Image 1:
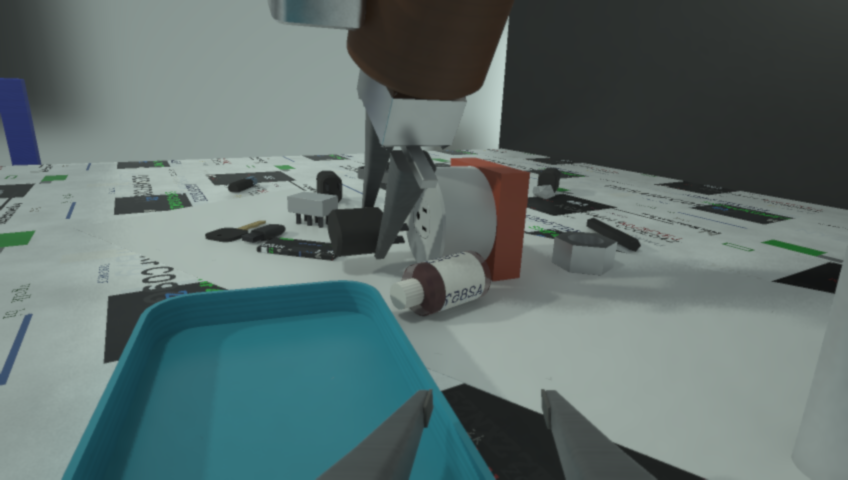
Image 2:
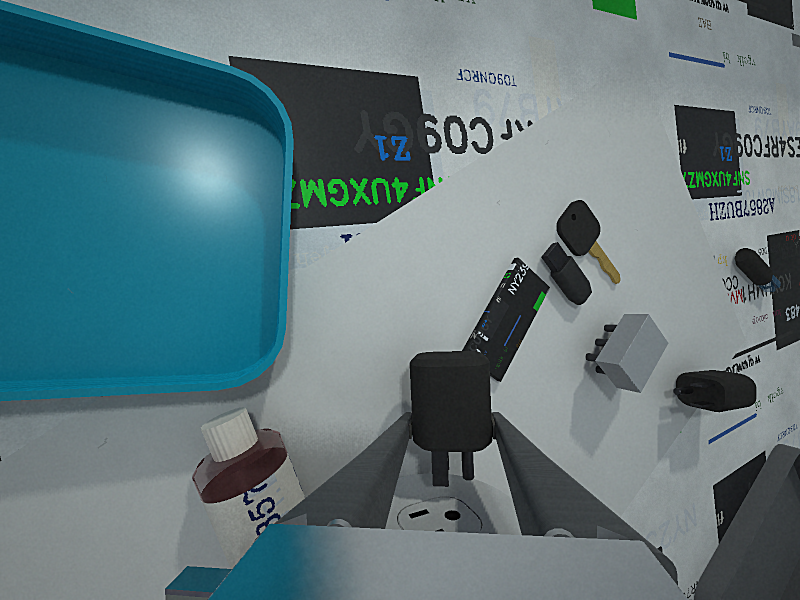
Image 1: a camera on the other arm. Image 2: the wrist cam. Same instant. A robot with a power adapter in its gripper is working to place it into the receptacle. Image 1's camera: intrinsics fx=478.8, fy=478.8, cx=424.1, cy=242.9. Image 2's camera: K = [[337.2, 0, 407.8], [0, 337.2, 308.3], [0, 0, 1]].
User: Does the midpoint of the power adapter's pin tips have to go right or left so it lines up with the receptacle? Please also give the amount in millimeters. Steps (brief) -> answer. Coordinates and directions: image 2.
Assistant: Tip at (453, 477), receptacle at (438, 519)
Gap along the axis ≈ 8.0 mm
Pushed straight in, it lands at (454, 497)
Its miss has a component of 16.4 px right
Scale that way ≈ 2.57 px/mm
Offset = 16.4 / 2.57 = 6.4 mm
So: Left, 6.4 mm
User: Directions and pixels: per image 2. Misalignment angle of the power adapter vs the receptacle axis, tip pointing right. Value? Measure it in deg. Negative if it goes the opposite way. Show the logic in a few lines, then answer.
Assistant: Tip at (453, 477)
50 mm back along its center line: (448, 357)
If it were straight, that would be at (450, 356)
The difference has a component of 1.7 px left
At about 2.46 px/mm, that's 1.7 / 2.46 = 0.7 mm
Its rear end leans asin(0.7 / 50) = 1° that way, so its tip points right
So: 1
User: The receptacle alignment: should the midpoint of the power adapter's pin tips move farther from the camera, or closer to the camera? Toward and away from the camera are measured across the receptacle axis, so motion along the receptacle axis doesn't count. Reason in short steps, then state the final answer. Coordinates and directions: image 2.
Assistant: Image 2: tip at (453, 477), receptacle at (438, 519)
Image 1: tip at (403, 227), receptacle at (421, 217)
Let g be the gap along the axis, d the offset away from image 2's camera, and s the offset to the right in image 2
s ≈ 6.4 mm
In image 2 it looks 14.7 mm out along the axis: 0.84 g + 0.54 d - 0.01 s = 14.7
In image 1 it looks 6.2 mm across the axis (down is positive): 0.71 d - 0.7 s = 6.2
Solving: g = 7.9 mm, d = 15.0 mm
So: Closer
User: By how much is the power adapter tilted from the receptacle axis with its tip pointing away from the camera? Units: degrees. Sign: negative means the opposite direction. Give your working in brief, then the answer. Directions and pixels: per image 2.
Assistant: If it were straight, the power adapter would be seen about 63° from end-on
It's seen about 62° from end-on
Its rear end leans 63 - 62 = 1° closer to the camera, so its tip points farther from the camera
So: 1
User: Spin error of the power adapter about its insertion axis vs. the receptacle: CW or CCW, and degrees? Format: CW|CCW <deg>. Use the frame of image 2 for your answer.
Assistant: CW 31
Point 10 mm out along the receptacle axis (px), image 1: (407, 218)
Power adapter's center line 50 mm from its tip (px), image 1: (333, 233)
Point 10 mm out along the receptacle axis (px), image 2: (437, 492)
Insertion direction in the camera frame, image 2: [0.03, 1.00, 0.01]
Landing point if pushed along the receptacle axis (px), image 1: (414, 226)
